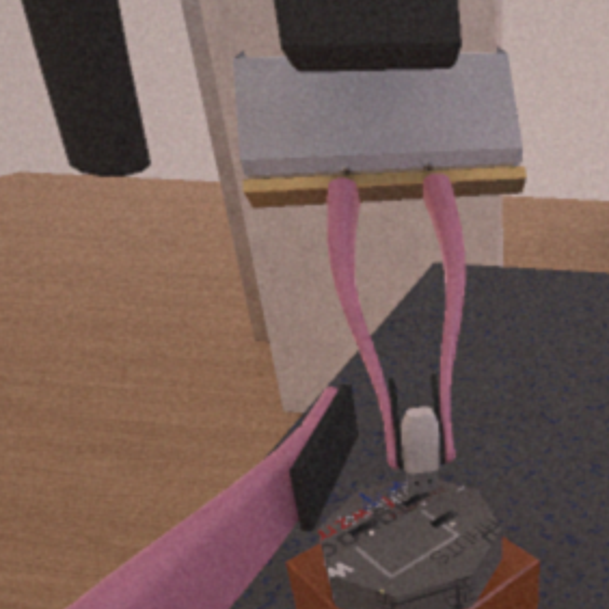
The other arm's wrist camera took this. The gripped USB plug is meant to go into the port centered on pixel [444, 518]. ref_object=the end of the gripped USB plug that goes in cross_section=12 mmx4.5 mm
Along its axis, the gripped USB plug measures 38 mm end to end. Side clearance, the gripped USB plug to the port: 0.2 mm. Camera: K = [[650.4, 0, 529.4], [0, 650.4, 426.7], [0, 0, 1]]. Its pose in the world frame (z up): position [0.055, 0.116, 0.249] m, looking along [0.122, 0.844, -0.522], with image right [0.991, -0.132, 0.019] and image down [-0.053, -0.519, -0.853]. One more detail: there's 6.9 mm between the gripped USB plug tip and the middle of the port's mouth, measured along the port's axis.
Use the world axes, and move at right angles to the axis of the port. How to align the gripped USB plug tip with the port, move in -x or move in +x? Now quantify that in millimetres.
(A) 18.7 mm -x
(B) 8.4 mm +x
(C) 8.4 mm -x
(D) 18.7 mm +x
B
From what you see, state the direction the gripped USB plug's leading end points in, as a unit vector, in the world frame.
[-0.04, 0.02, -1.00]
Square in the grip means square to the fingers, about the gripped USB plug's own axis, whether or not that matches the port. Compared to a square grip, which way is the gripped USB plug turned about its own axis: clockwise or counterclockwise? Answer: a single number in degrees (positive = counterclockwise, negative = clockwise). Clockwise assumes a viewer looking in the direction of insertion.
6
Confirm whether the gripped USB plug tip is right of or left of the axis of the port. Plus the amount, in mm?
7.9 mm left
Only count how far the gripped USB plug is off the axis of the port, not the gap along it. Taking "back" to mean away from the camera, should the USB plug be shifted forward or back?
forward
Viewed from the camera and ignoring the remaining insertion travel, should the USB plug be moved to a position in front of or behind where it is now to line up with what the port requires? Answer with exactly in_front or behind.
in_front
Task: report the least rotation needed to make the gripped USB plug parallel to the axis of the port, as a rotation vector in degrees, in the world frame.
[-1, -2, 0]
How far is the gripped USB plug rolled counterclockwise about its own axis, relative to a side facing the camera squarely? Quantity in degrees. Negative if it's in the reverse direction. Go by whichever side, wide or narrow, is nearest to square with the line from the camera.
8
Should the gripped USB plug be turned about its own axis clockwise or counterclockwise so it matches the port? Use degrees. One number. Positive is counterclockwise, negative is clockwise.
29
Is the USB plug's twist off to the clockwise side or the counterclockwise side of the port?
clockwise
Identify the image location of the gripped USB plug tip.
(422, 489)
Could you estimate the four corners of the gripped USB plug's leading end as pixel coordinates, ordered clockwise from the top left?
(407, 488), (435, 484), (437, 491), (408, 495)
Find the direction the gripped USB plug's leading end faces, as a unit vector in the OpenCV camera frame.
[-0.06, 0.84, 0.53]
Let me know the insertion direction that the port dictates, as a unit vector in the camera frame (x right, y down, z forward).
[-0.02, 0.85, 0.52]
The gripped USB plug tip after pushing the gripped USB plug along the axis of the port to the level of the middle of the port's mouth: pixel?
(423, 503)
